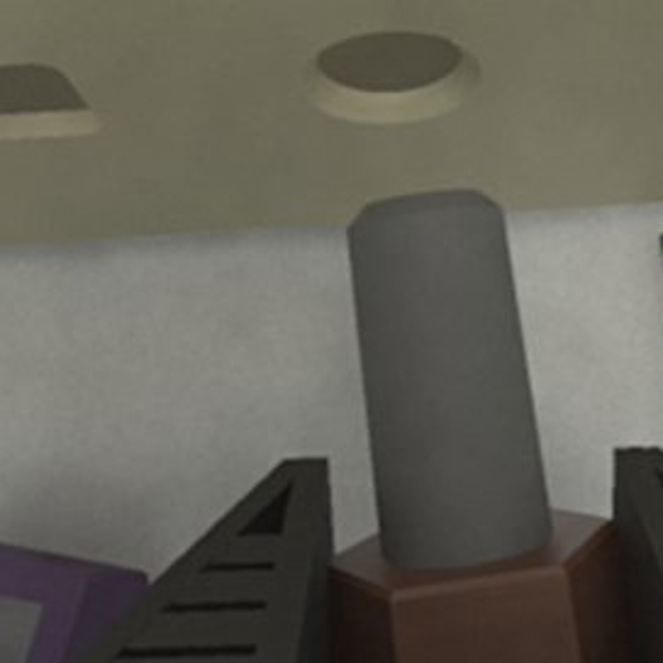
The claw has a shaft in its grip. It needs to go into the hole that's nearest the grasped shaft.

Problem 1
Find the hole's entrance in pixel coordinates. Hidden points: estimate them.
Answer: [391, 81]
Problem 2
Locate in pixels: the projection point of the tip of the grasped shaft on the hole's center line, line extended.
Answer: [397, 195]
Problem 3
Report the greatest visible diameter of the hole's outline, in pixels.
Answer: 151
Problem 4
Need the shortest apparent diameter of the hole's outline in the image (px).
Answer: 76
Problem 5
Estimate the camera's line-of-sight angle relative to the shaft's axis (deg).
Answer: 83
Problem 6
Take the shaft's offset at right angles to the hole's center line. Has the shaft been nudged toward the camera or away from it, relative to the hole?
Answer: Away from it
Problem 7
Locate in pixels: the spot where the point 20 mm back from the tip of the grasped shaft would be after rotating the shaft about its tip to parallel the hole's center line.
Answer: [438, 431]
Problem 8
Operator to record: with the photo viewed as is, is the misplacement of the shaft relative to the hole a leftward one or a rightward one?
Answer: Rightward
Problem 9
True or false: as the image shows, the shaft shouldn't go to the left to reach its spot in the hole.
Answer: False
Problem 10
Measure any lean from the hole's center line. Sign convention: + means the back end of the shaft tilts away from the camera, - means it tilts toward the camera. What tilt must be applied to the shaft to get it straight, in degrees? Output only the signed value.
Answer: -15
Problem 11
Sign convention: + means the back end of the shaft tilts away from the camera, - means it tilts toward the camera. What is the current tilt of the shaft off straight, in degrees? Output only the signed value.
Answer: +15
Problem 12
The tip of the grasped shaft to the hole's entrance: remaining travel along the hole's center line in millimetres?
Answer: 11.9 mm
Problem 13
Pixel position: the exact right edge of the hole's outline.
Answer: [466, 77]
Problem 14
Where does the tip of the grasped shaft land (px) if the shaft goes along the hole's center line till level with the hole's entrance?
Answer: [414, 88]
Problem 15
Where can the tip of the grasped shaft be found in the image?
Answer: [422, 200]
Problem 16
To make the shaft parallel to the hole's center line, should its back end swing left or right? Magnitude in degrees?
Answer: 4° left
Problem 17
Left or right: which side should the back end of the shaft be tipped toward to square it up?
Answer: Left
